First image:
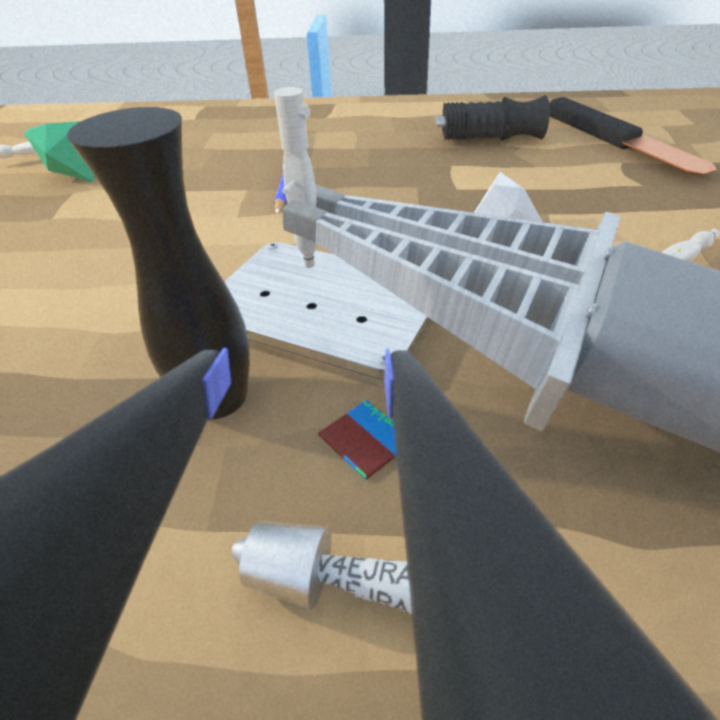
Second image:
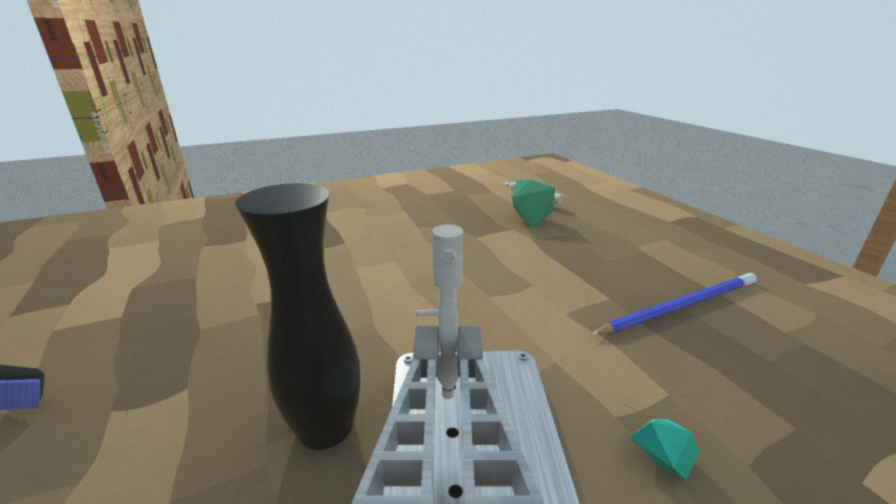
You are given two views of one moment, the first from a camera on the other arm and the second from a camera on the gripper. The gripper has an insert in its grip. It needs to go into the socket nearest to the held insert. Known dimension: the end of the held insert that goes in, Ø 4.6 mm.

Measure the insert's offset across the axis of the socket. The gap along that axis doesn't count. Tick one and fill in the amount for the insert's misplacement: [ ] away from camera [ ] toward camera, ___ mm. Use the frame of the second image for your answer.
Toward camera, 3 mm

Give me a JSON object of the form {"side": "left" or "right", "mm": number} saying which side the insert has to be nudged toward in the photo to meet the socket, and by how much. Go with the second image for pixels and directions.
{"side": "right", "mm": 2}
